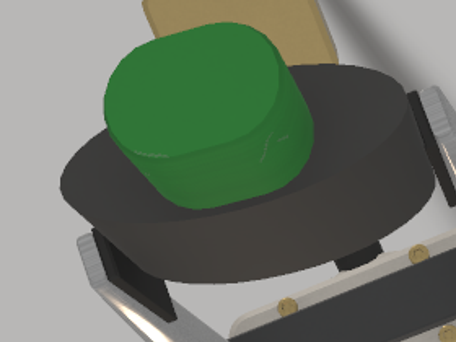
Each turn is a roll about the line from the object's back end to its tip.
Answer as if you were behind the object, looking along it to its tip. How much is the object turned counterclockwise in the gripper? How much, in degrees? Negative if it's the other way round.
8
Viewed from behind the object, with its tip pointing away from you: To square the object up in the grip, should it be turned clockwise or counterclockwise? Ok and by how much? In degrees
Clockwise, 8°
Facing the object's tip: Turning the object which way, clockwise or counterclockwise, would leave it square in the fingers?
Counterclockwise
